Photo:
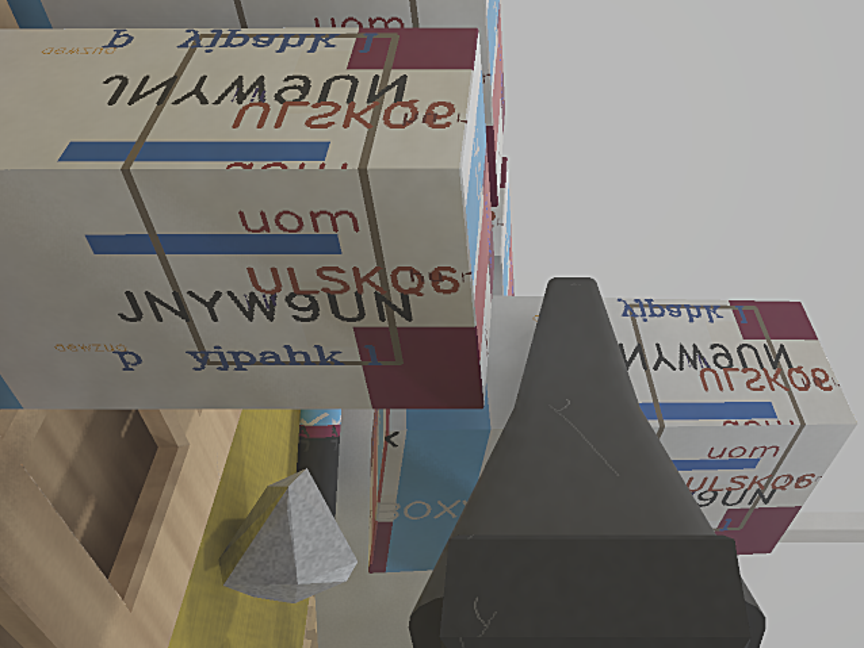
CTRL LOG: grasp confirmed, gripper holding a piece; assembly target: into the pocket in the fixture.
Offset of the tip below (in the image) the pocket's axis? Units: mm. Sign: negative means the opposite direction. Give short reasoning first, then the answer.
Tip at [377, 435], pocket at [121, 452]
Gap along the axis ≈ 31.3 mm
Pushed straight in, it lands at [128, 435]
Its miss has a component of 17.2 px toward the top of the picture
Scale that way ≈ 8.61 px/mm
Offset = 17.2 / 8.61 = 2.0 mm
Answer: -2.0
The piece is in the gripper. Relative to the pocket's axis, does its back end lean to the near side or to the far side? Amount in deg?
14° to the far side
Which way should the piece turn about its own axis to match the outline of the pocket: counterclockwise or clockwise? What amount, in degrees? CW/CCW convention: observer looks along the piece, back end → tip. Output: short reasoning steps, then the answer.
Across its tip, its midline runs from [376, 508] to [378, 372]
Matched to the pocket, that would run from [375, 509] to [378, 371]
So it's rolled about 2° clockwise
Answer: 2° counterclockwise
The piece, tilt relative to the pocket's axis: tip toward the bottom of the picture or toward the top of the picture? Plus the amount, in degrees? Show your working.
Tip at [377, 435]
50 mm back along its center line: [745, 430]
If it were straight, that would be at [776, 436]
The difference has a component of 7.0 px toward the top of the picture
At about 8.05 px/mm, that's 7.0 / 8.05 = 0.9 mm
Its back end leans asin(0.9 / 50) = 1° that way, so its tip points toward the bottom of the picture
Answer: 1° down
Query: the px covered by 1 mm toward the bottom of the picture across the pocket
8.7
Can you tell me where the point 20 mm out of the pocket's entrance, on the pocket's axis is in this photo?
[282, 452]
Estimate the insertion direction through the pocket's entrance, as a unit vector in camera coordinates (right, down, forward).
[-1.00, 0.00, 0.01]
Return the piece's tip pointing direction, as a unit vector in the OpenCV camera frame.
[-0.97, -0.06, -0.22]
